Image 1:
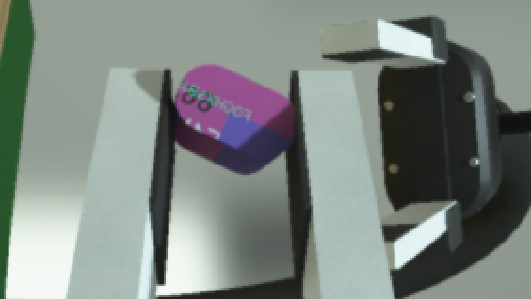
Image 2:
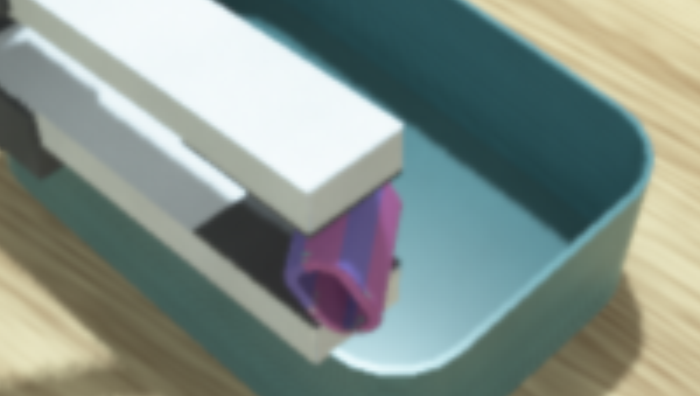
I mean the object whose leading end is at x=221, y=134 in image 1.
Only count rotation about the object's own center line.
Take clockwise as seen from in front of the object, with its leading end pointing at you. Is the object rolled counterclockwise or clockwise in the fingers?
Counterclockwise
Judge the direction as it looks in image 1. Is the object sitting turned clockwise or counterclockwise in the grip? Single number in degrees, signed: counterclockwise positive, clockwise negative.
-24.0
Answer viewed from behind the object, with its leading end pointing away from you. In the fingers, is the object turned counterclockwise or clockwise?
Clockwise
